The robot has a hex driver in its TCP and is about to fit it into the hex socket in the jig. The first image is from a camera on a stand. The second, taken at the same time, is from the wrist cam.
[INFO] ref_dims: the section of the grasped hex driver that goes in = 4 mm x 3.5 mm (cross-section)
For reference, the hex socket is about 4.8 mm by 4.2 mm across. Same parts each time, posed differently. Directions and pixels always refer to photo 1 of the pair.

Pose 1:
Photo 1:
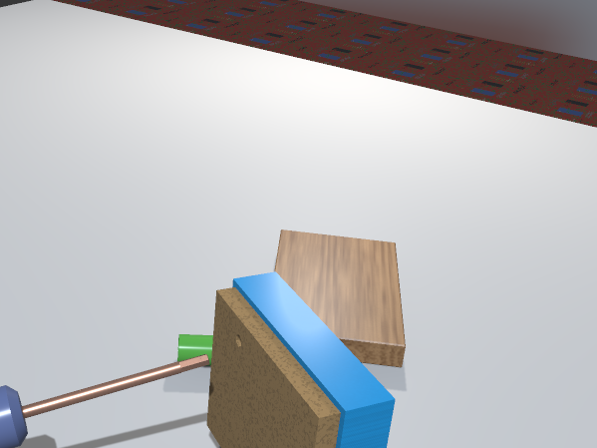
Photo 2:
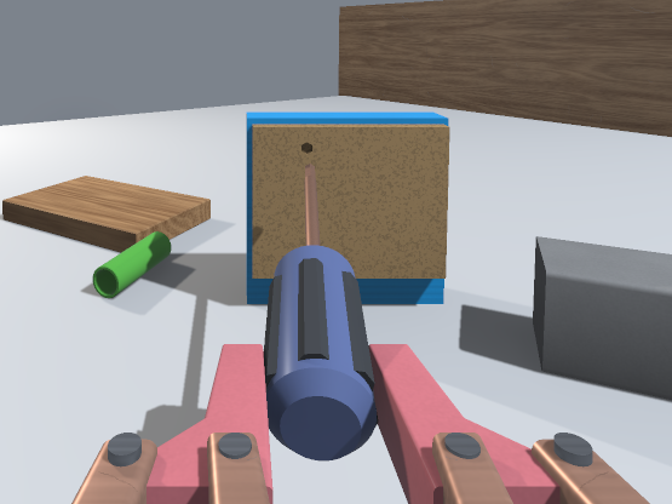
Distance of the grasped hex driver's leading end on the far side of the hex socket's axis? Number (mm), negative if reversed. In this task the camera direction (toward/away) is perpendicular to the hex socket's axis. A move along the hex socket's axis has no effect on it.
+3
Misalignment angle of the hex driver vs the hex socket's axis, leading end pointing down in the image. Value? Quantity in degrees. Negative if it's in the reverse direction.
-4.8
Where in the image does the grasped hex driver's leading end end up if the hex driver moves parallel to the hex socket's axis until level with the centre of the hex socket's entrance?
(237, 353)
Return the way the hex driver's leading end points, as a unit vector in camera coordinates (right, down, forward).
[0.94, -0.24, 0.24]
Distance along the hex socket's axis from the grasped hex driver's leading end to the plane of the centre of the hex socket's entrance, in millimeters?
11 mm

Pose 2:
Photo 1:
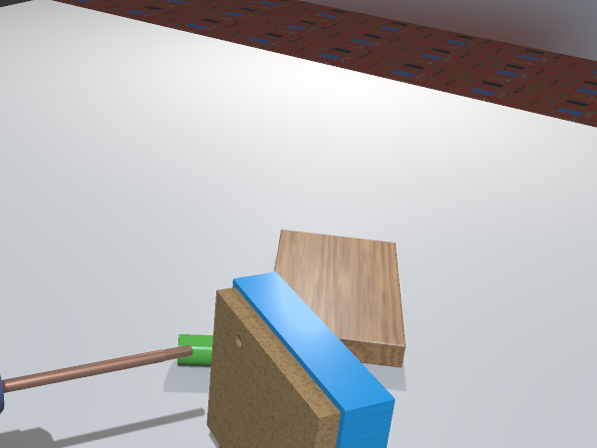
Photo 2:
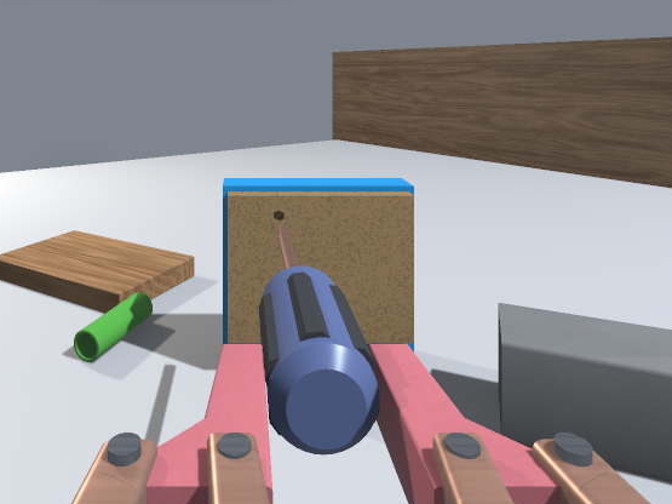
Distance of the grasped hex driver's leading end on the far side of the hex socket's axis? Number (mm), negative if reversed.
0
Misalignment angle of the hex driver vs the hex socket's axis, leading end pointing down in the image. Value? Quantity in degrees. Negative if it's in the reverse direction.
0.0
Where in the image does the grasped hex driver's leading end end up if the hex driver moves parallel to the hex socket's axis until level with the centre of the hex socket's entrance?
(238, 340)
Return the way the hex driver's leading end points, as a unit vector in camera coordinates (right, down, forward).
[0.90, -0.12, 0.41]
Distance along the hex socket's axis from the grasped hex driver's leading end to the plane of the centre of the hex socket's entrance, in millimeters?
18 mm
